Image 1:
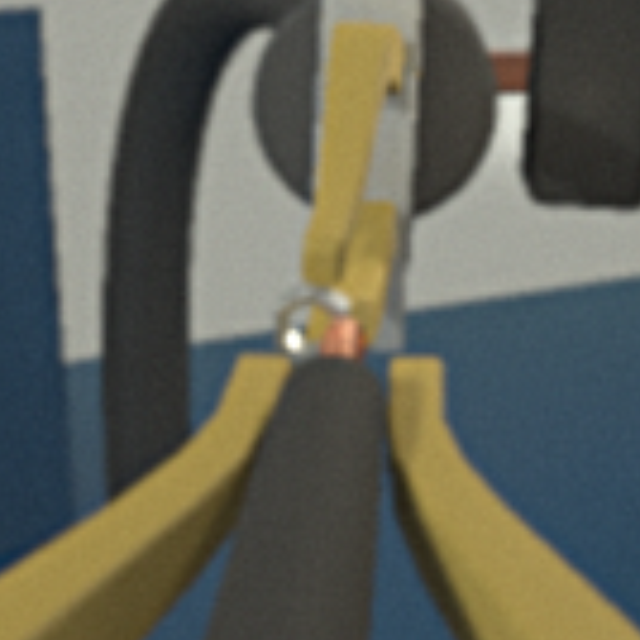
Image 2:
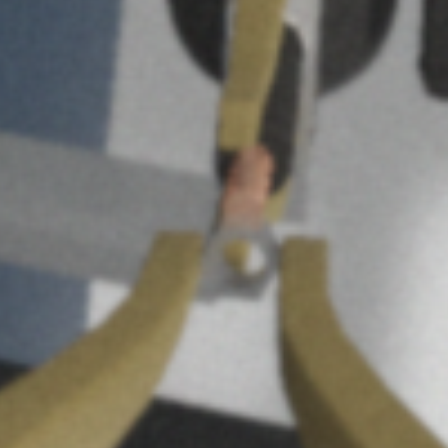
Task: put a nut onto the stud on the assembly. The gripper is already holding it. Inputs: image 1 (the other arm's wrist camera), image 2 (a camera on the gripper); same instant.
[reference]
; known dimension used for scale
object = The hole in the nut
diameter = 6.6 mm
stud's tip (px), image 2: (242, 210)
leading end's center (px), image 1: (309, 330)
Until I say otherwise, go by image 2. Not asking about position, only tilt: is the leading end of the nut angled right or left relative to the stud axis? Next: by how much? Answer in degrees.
Hard to tell from this view: somewhere between 10° left and 19° right. I'd look again from closer, or from another side.
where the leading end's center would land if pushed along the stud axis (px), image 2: (245, 245)
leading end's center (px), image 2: (244, 249)
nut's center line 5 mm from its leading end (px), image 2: (239, 264)
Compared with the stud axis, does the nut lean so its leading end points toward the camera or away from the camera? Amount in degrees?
Unclear from this view: somewhere between 20° toward and 9° away. I'd look again from closer, or from another side.
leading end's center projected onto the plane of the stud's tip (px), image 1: (308, 333)
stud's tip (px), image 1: (344, 339)
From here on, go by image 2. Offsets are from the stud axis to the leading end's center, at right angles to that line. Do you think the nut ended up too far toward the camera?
No
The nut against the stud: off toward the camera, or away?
away
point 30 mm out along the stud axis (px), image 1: (357, 269)
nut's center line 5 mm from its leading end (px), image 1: (313, 318)
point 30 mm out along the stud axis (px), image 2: (221, 309)
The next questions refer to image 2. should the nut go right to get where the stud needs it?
no
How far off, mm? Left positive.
-1.3 mm
